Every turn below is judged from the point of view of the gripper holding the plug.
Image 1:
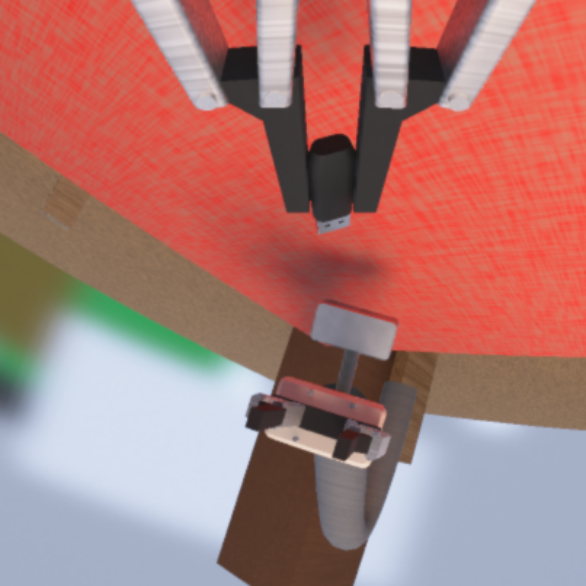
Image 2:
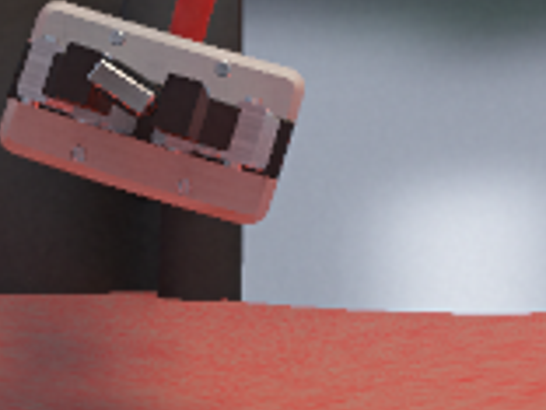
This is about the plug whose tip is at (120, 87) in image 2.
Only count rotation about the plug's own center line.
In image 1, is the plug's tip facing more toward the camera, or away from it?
Away

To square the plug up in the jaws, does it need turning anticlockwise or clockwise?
Clockwise

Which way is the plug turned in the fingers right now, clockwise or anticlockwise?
Anticlockwise
